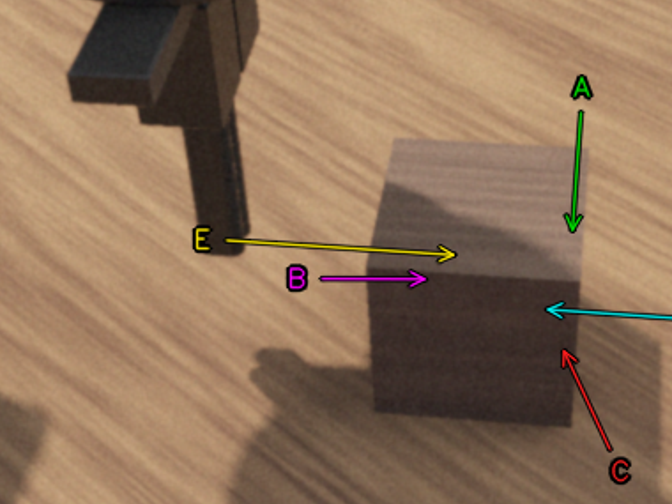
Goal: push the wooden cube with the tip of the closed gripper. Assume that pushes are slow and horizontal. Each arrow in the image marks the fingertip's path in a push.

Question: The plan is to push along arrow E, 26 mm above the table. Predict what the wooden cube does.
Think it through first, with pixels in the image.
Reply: The push goes from [226, 240] to [453, 254].
In the image, it goes mostly right.
The center of mass is at [481, 280]. Projected to the push's height, it's at [481, 258].
The push's line passes through the center of mass.
Pushing right, through the center of mass, slides it with almost no turn.
Answer: It slides along with almost no turn.
